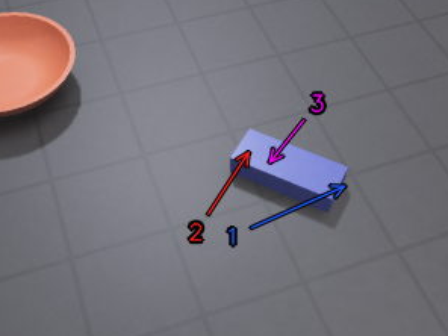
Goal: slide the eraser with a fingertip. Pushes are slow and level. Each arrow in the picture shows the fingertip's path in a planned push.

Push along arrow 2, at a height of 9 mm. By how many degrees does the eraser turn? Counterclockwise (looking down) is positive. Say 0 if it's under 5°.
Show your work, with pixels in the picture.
The push goes from (208, 214) to (248, 152).
In the picture, it goes mostly up.
The center of mass is at (288, 169).
The push's line passes left of the center of mass.
Pushing up, left of the center of mass, turns it clockwise.
Answer: -32
